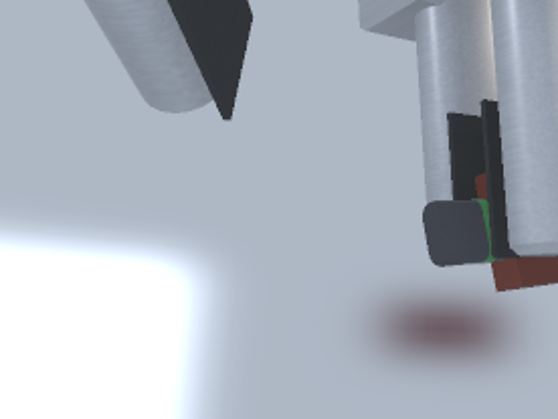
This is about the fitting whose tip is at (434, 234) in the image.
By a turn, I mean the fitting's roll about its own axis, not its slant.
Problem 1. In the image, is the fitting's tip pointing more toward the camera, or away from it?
toward
